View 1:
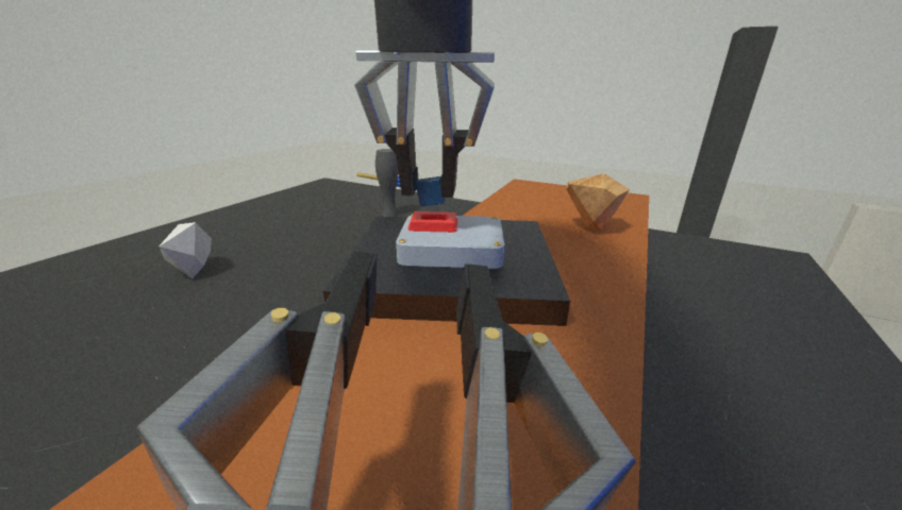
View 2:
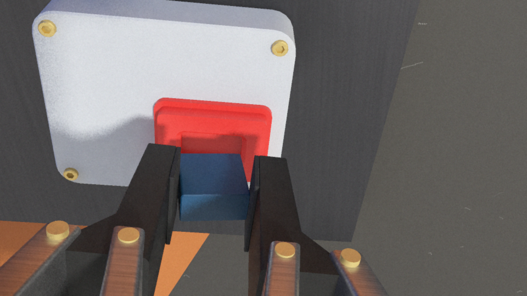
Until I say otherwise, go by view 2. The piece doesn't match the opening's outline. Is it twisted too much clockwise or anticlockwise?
clockwise

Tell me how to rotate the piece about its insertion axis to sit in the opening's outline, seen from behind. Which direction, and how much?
Counterclockwise, 3 degrees

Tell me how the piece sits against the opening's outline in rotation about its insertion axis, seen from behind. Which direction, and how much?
Clockwise, 3 degrees

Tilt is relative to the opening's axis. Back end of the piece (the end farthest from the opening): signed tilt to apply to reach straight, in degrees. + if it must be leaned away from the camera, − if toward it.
2°

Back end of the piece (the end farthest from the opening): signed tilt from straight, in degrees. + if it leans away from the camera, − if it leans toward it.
-2°

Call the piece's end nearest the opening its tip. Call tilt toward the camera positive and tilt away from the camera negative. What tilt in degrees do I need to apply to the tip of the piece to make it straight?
+2°

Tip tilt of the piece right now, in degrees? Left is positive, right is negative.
+10°

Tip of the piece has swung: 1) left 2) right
1

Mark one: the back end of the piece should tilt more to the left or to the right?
left

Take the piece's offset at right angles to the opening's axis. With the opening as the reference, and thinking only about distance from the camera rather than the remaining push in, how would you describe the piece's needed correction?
Further from the camera
